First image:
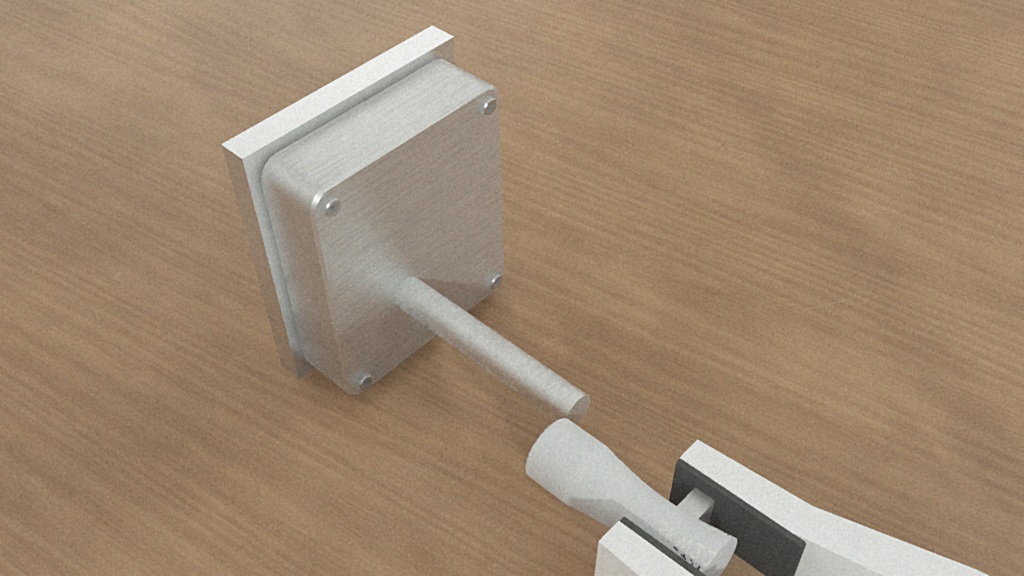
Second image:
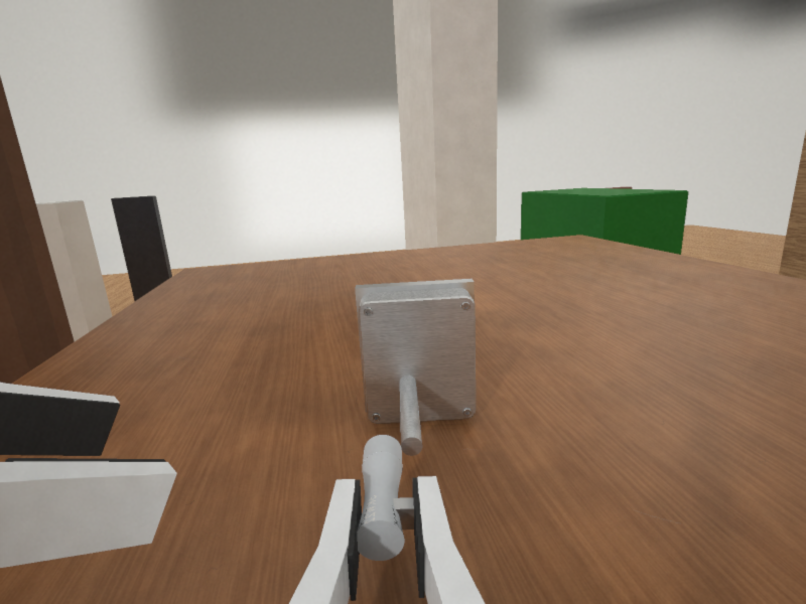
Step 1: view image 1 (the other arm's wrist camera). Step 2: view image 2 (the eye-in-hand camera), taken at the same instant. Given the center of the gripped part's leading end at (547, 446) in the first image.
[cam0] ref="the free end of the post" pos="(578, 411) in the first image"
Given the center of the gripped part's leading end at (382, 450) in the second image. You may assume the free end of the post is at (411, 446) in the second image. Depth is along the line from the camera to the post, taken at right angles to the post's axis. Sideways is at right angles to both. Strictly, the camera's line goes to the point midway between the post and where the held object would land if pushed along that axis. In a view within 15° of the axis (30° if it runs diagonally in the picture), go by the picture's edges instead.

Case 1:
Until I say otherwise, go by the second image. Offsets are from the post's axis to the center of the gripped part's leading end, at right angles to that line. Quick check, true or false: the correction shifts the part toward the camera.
True

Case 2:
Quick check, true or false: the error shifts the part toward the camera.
False

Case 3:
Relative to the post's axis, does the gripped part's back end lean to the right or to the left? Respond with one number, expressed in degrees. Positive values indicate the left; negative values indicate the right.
0

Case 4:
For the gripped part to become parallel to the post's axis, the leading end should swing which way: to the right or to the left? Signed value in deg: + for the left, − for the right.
0
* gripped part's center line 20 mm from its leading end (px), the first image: (612, 494)
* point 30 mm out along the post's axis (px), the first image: (675, 480)
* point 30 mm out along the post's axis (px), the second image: (414, 494)
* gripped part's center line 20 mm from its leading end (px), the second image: (381, 481)
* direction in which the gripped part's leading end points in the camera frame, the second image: [-0.02, -0.27, 0.96]
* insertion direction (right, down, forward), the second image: [-0.01, -0.27, 0.96]
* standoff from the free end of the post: 1.3 mm
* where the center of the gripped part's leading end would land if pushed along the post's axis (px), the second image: (382, 449)
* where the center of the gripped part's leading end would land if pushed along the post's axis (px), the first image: (543, 444)
